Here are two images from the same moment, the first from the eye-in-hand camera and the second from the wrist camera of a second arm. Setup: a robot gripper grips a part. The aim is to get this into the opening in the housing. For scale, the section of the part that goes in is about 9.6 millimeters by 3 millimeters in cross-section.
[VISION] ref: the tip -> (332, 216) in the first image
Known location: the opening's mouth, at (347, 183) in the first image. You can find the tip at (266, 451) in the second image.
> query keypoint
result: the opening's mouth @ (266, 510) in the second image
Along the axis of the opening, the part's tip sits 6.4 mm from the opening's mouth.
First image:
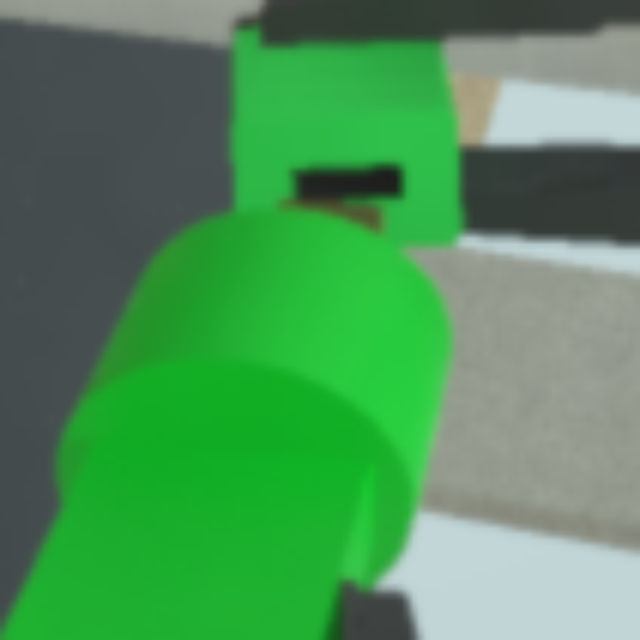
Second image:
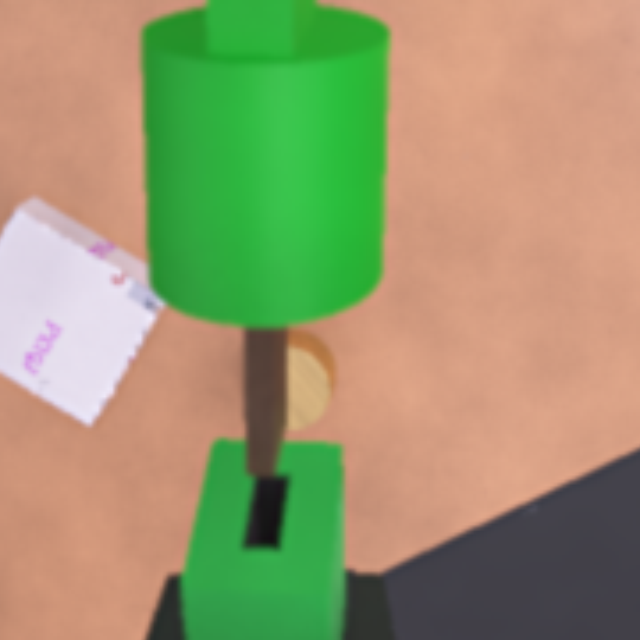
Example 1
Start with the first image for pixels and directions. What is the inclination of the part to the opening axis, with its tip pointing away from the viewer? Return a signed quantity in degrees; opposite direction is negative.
+1

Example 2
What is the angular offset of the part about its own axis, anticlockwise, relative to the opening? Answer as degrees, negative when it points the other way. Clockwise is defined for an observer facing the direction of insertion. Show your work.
Across its tip, its midline runs from (283, 213) to (382, 220)
Matched to the opening, that would run from (283, 214) to (382, 219)
So it's rolled about 1° clockwise
Answer: -1

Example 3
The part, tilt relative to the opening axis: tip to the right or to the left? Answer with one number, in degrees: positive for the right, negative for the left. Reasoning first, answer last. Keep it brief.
Tip at (332, 216)
50 mm back along its center line: (211, 550)
If it were straight, that would be at (360, 562)
The difference has a component of 147.5 px to the left
At about 14.34 px/mm, that's 147.5 / 14.34 = 10.3 mm
Its rear end leans asin(10.3 / 50) = 12° that way, so its tip points to the right
Answer: +12
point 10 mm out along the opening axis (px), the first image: (352, 236)
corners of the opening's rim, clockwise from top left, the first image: (290, 168), (402, 162), (403, 199), (292, 204)
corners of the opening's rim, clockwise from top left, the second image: (254, 473), (290, 475), (280, 550), (241, 548)
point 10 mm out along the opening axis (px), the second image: (262, 435)
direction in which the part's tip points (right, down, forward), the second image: [-0.02, 0.95, 0.30]
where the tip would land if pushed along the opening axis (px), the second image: (269, 499)
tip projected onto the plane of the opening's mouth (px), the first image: (330, 184)
